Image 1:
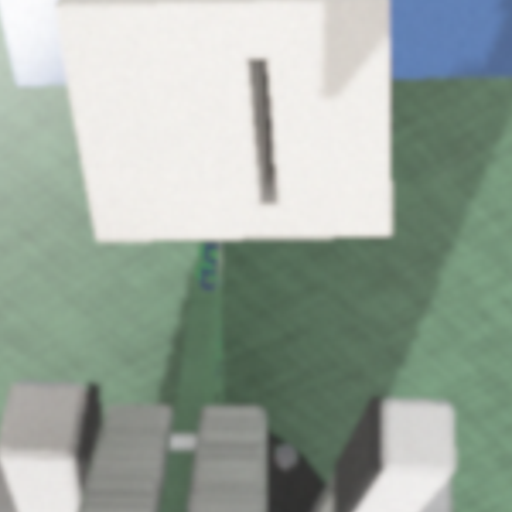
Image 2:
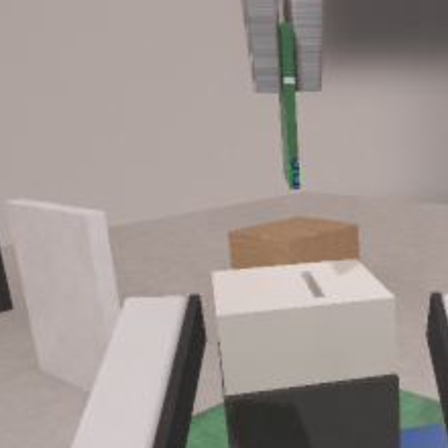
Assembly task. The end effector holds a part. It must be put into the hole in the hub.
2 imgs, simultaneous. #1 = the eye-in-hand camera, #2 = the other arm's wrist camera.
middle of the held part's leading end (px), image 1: (212, 317)
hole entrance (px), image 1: (263, 135)
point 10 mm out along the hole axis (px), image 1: (256, 196)
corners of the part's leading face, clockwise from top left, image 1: (200, 236), (221, 237), (223, 390), (204, 389)
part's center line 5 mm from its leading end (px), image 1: (207, 359)
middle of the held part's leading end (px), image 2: (291, 182)
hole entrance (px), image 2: (312, 283)
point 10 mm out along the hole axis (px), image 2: (309, 242)
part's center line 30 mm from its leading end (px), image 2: (283, 38)
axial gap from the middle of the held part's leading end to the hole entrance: 24.6 mm
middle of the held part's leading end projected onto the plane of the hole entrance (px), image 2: (298, 287)
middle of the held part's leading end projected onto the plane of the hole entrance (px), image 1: (236, 149)
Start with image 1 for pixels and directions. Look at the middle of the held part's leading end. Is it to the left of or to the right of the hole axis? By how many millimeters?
left, 3.2 mm
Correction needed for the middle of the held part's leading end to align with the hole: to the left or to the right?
right
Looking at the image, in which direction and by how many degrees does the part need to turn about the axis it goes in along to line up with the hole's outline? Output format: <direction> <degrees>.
counterclockwise 4
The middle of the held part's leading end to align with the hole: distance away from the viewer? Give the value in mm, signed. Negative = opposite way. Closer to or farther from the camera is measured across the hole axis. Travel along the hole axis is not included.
-2.7
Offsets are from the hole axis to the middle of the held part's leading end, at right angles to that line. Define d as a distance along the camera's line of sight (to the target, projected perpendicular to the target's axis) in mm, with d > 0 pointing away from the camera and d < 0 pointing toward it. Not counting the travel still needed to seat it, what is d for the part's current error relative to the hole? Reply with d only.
2.7
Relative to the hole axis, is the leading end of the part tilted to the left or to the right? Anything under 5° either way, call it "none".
none
